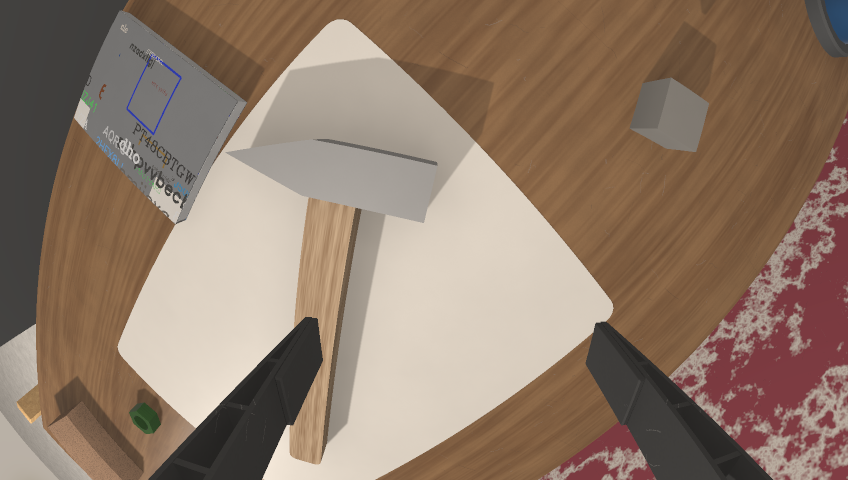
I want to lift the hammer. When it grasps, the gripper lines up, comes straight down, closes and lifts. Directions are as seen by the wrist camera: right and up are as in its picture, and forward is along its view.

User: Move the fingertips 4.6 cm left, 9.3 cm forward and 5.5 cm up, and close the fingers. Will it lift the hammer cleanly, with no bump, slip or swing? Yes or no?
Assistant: Yes

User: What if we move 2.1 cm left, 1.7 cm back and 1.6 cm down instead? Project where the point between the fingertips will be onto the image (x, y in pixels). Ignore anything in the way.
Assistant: [394, 412]

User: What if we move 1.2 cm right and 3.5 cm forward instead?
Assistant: [480, 322]
